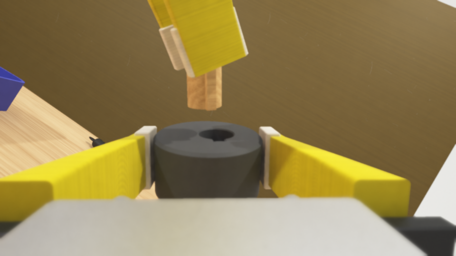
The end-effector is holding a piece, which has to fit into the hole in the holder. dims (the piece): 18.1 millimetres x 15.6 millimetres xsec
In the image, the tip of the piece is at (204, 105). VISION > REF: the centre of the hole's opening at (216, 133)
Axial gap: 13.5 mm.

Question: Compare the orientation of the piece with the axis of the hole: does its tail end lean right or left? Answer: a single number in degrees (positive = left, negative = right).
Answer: 2

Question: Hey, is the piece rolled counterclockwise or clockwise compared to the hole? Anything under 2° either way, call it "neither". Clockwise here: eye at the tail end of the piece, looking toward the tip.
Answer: counterclockwise
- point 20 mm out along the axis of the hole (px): (217, 92)
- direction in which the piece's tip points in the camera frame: [0.00, 0.96, 0.28]
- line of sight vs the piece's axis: 78°
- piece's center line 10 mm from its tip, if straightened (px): (205, 84)
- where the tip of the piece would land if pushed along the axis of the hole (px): (204, 133)
